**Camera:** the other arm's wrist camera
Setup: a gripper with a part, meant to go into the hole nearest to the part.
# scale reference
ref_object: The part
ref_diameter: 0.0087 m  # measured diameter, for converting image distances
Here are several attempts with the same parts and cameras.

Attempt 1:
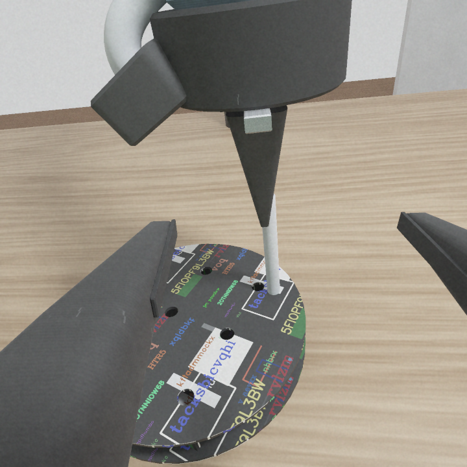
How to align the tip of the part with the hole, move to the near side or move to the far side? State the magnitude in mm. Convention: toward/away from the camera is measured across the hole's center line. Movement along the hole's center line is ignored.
Far side, 5.0 mm
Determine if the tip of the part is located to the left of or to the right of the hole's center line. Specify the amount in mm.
Right, 10.7 mm
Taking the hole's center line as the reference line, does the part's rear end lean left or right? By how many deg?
0 degrees
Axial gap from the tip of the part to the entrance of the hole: 0.2 mm

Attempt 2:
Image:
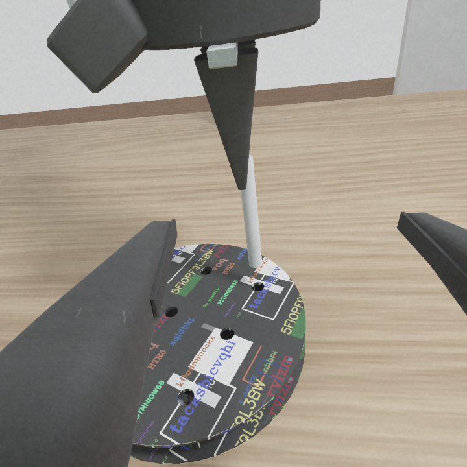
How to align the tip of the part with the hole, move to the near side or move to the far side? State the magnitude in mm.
0.0 mm
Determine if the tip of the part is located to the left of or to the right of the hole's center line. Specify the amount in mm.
0.0 mm
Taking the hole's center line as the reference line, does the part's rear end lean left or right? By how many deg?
0 degrees
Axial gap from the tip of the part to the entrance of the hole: 21.6 mm
